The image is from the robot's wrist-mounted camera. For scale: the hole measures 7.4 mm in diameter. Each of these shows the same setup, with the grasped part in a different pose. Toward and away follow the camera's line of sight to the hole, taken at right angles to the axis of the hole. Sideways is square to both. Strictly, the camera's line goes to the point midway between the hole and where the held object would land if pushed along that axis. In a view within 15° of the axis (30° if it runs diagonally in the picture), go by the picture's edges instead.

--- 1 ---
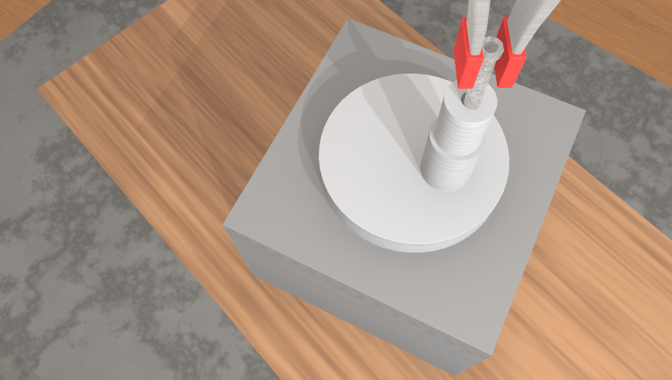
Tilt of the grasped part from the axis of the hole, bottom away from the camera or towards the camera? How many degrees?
0°
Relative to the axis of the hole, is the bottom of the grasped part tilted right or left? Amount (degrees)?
right, 1°
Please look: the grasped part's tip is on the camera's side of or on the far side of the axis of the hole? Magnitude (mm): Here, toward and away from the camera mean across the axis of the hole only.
camera's side, 1.5 mm
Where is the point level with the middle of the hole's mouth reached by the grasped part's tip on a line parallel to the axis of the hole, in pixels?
(471,103)

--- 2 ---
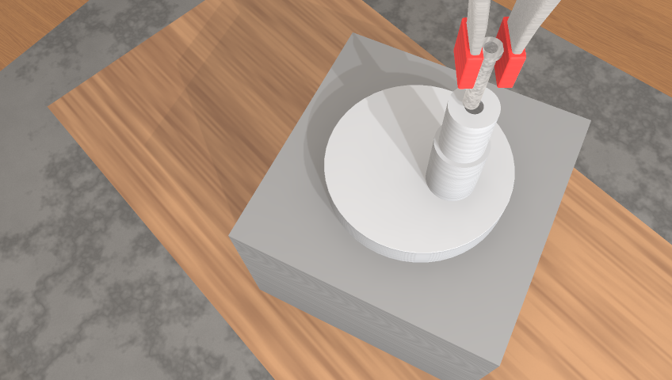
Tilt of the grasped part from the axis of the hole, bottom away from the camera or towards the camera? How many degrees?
away, 2°
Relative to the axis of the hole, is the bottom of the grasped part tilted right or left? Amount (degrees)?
left, 2°
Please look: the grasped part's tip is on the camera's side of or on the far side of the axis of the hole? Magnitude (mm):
camera's side, 0.6 mm
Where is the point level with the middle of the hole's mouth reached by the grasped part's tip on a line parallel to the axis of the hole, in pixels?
(469,106)

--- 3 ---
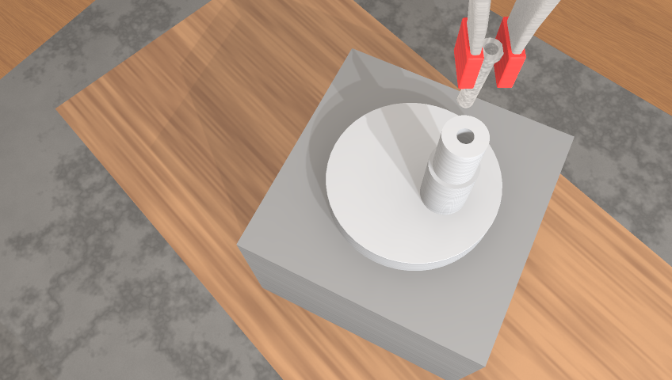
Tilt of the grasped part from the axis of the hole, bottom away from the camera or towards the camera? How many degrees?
away, 1°
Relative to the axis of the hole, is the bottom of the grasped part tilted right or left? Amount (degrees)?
left, 4°
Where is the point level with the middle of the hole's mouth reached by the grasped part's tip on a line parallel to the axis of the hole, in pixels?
(453,133)

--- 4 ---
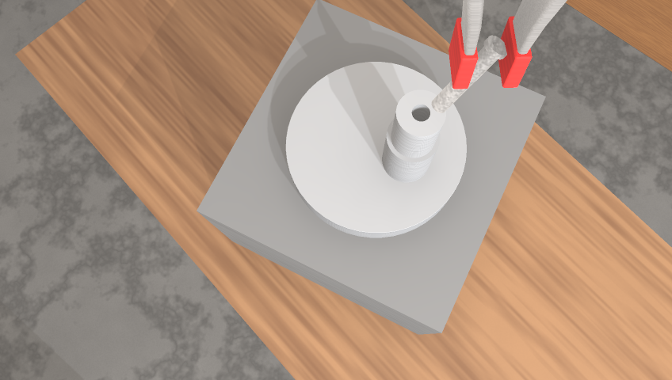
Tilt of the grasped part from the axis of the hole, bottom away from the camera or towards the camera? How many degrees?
towards, 27°
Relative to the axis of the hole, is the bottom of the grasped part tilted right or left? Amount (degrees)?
left, 20°
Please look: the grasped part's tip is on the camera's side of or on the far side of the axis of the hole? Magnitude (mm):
camera's side, 2.3 mm
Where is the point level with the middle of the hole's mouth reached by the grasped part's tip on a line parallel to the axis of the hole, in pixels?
(432,122)
